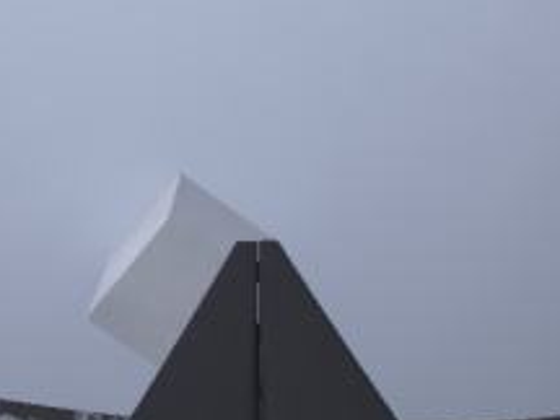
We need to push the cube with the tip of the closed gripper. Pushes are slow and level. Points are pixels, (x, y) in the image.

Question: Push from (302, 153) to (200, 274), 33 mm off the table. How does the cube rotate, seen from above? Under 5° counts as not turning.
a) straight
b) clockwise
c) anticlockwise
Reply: a
